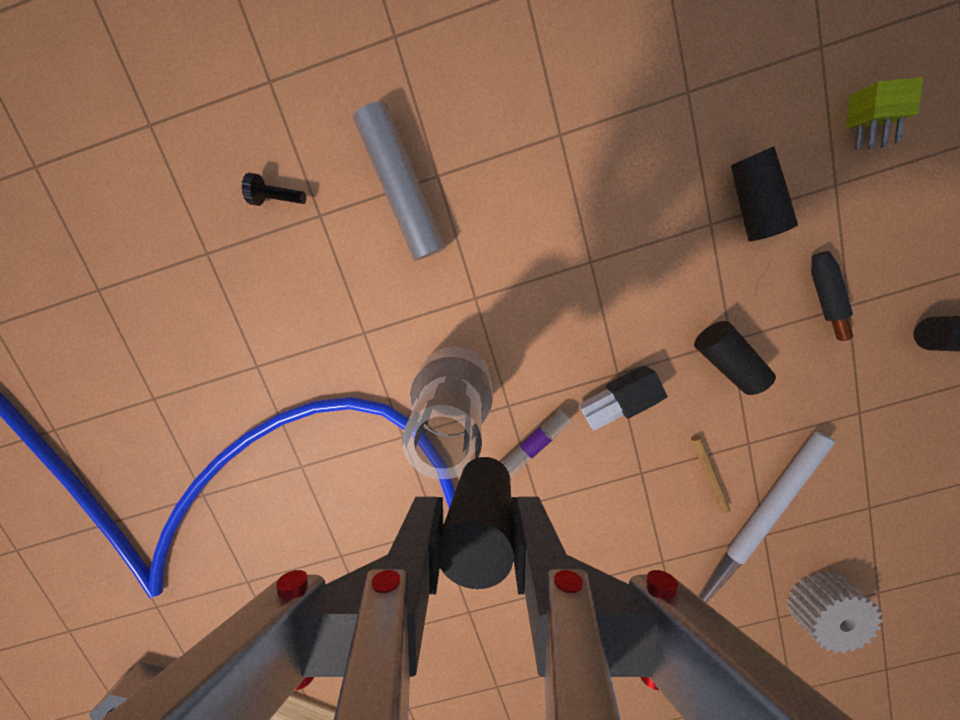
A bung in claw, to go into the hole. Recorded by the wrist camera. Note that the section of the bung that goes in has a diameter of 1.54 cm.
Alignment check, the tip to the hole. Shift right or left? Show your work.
Tip at [485, 479], hole at [442, 442]
Gap along the axis ≈ 4.3 mm
Pushed straight in, it lands at [485, 472]
Its miss has a component of 45.2 px right
Scale that way ≈ 3.4 px/mm
Offset = 45.2 / 3.4 = 13.3 mm
Answer: Left

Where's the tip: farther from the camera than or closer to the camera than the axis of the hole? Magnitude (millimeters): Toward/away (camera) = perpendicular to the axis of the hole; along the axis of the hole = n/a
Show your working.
Tip at [485, 479], hole at [442, 442]
Gap along the axis ≈ 4.3 mm
Pushed straight in, it lands at [485, 472]
Its miss has a component of 26.2 px farther from the camera
Scale that way ≈ 3.14 px/mm
Offset = 26.2 / 3.14 = 8.3 mm
Answer: Farther, 8.3 mm

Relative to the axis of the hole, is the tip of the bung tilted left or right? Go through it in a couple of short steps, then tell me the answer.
Tip at [485, 479]
30 mm back along its center line: [474, 552]
If it were straight, that would be at [488, 553]
The difference has a component of 13.9 px left
At about 4.74 px/mm, that's 13.9 / 4.74 = 2.9 mm
Its rear end leans asin(2.9 / 30) = 6° that way, so its tip points right
Answer: Right

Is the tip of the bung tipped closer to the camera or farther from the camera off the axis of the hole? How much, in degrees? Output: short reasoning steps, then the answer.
Tip at [485, 479]
30 mm back along its center line: [474, 552]
If it were straight, that would be at [488, 553]
The difference has a component of 0.9 px farther from the camera
At about 4.14 px/mm, that's 0.9 / 4.14 = 0.2 mm
Its rear end leans asin(0.2 / 30) = 0° that way
Answer: 0 degrees
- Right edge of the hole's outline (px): [469, 444]
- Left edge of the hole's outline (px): [414, 441]
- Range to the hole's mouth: 11.6 cm
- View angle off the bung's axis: 30 degrees
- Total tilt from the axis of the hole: 6 degrees
